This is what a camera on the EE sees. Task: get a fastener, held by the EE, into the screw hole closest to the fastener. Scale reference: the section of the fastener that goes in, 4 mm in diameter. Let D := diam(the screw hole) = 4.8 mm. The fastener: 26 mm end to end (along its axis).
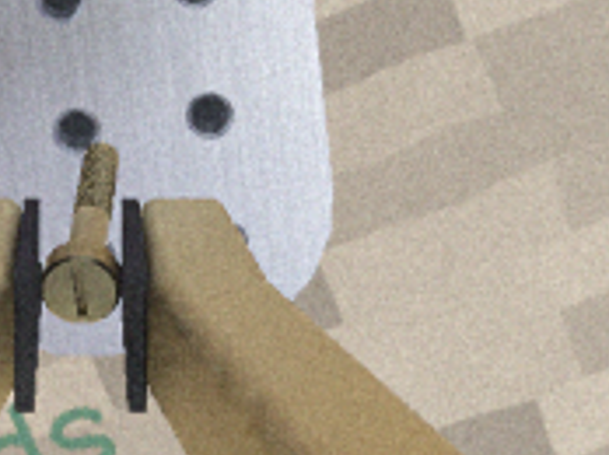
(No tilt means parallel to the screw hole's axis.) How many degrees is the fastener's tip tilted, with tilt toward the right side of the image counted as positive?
5.1°

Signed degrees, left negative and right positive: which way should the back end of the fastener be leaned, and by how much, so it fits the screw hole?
+5.1°

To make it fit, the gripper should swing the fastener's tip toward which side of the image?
Left

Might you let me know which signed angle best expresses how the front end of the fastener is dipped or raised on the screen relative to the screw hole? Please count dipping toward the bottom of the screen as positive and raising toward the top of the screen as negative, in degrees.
-13.6°

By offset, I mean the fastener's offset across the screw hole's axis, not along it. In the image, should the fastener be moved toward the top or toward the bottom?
Bottom

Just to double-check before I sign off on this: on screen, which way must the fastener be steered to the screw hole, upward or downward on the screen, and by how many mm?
Downward, 3.4 mm

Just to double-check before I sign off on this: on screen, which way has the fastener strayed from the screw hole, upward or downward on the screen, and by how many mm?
Upward, 3.4 mm

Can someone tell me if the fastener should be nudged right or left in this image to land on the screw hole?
It should be nudged left.

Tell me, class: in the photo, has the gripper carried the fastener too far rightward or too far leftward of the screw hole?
It has carried it too far rightward.
